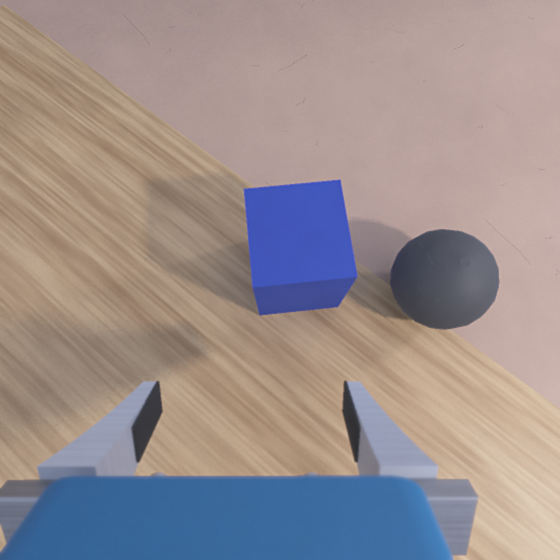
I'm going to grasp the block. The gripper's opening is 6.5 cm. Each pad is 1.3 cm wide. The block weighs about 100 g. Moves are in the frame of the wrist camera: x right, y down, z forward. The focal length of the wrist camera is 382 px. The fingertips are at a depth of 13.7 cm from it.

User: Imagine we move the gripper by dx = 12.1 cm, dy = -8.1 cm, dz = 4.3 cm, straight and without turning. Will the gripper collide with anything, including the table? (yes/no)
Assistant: yes

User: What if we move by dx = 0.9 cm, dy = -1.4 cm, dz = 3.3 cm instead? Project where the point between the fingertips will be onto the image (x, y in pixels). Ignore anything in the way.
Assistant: (278, 342)

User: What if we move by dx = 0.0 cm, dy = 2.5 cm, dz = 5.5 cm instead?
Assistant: (260, 413)

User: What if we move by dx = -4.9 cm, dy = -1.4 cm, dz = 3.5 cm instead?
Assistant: (149, 340)

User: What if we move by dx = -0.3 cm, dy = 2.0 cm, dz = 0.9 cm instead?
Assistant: (247, 441)
